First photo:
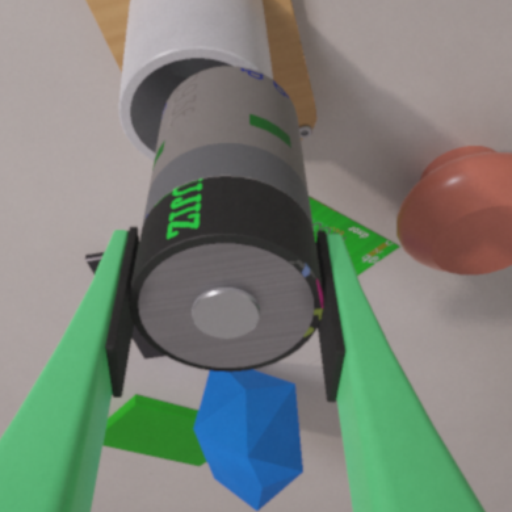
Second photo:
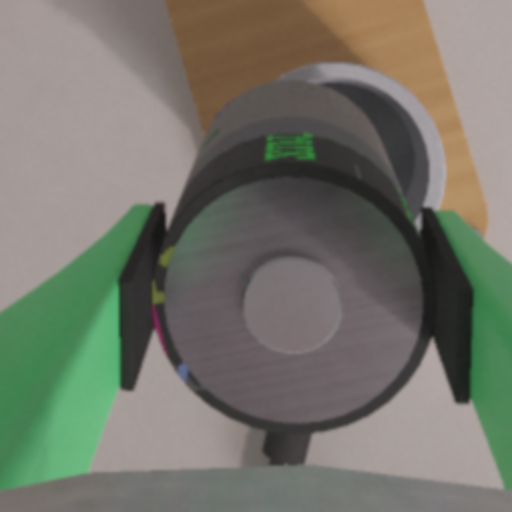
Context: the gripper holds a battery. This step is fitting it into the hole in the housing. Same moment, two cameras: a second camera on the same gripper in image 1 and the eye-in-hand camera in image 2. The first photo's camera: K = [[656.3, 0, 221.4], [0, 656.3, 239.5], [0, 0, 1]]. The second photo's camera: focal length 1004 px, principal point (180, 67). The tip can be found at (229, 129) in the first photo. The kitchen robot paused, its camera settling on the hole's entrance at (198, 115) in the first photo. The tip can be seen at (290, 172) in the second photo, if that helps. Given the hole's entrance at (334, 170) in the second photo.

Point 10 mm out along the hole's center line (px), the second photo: (333, 173)
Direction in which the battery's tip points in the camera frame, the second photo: [0.11, -0.14, 0.98]
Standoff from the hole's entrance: 5.7 mm
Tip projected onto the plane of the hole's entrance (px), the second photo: (292, 170)
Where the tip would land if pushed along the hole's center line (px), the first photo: (228, 114)
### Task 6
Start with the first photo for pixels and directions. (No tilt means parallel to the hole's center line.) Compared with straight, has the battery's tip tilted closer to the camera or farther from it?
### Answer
Farther from the camera.
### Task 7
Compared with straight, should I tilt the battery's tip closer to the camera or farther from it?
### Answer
Closer to the camera.
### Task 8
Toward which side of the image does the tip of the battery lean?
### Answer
Right
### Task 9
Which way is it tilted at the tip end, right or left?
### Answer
right
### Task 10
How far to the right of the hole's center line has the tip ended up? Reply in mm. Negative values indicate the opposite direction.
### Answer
7.5
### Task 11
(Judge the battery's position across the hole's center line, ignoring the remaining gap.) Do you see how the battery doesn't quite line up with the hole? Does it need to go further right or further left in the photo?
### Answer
It needs to go further left.
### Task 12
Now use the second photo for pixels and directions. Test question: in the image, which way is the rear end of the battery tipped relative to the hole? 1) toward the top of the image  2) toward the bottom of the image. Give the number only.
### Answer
2
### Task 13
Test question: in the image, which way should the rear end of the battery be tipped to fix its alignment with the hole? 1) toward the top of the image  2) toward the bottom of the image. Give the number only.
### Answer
1
